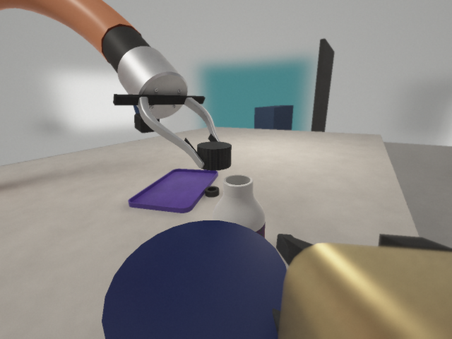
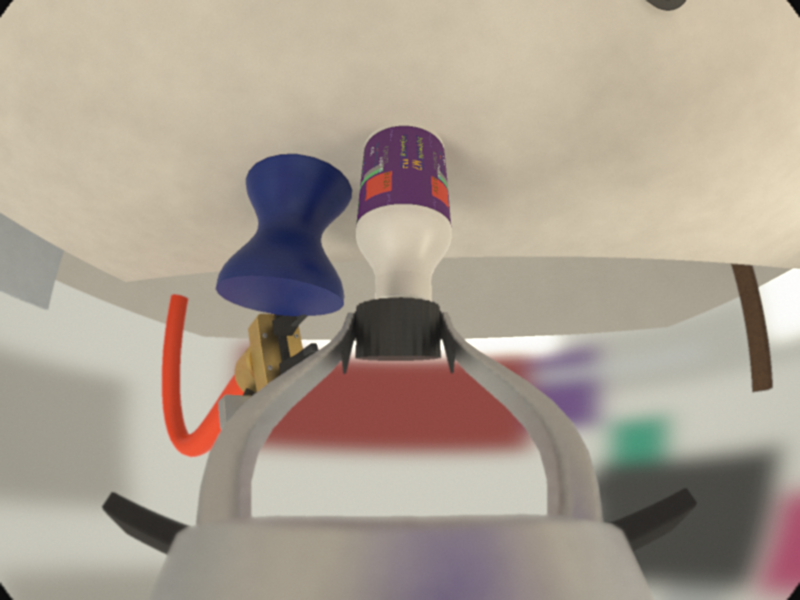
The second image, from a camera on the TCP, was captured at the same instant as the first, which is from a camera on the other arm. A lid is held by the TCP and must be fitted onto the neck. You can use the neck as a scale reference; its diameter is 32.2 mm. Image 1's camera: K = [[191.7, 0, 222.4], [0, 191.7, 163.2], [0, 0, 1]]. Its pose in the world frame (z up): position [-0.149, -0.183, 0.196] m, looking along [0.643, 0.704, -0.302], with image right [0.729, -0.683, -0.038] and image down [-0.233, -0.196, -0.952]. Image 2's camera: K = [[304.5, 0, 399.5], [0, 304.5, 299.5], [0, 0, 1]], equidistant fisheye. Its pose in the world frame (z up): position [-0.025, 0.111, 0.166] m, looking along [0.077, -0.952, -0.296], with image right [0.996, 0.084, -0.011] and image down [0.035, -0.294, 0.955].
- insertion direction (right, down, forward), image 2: [0.01, -0.96, 0.30]
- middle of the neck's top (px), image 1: (237, 179)
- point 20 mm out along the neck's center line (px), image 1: (237, 162)
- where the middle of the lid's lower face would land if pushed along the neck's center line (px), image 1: (214, 174)
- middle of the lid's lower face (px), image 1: (214, 164)
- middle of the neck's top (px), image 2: (403, 303)
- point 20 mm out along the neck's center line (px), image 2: (402, 338)
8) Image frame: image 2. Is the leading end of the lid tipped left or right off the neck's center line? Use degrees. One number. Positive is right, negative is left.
-1
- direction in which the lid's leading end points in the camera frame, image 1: [-0.01, 0.95, 0.32]
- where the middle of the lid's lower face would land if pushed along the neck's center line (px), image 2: (398, 283)
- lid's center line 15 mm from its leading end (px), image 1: (214, 152)
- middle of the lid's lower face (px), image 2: (397, 307)
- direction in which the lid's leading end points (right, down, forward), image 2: [-0.01, -0.97, 0.25]
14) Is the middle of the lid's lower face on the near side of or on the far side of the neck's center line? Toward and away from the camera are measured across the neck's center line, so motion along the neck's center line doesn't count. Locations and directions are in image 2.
near side
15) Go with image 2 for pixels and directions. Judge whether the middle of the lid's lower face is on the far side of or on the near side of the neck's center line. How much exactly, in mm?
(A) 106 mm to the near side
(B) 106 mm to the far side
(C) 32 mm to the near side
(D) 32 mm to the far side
C
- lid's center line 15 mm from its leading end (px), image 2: (398, 340)
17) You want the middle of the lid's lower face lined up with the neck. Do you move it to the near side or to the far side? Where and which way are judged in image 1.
near side
